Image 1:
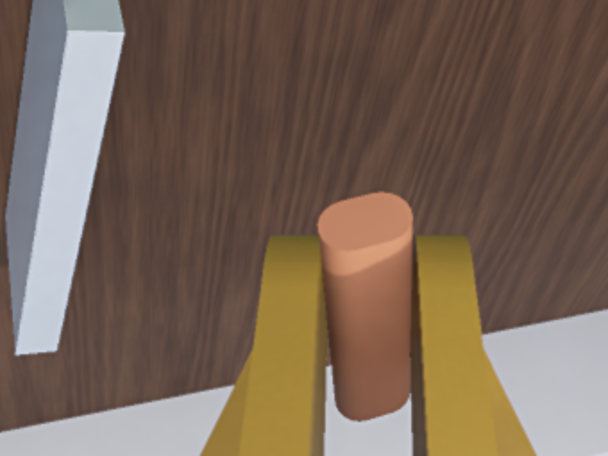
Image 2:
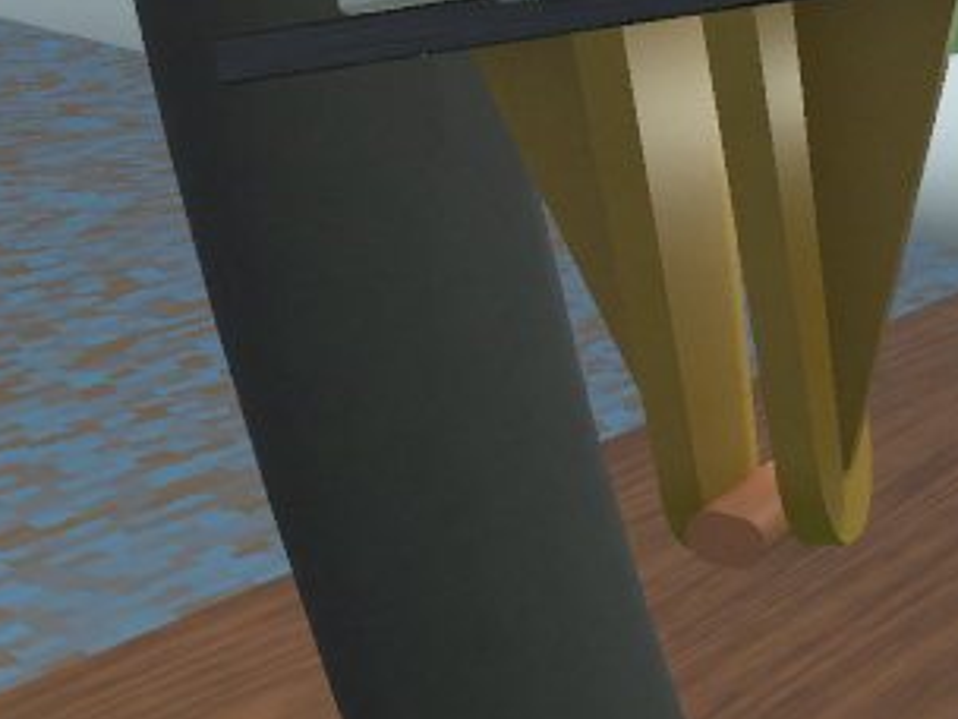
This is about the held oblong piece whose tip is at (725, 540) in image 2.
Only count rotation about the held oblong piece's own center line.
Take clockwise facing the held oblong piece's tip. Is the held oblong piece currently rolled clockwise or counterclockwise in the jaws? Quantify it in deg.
17 degrees clockwise
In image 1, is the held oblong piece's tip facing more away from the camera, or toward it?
Away
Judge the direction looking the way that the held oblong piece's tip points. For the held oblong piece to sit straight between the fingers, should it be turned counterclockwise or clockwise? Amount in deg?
17 degrees clockwise
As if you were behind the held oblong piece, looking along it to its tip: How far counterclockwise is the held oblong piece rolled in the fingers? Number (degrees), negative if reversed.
17
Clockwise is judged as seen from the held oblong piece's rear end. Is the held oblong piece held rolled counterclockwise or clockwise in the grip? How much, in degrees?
17 degrees counterclockwise
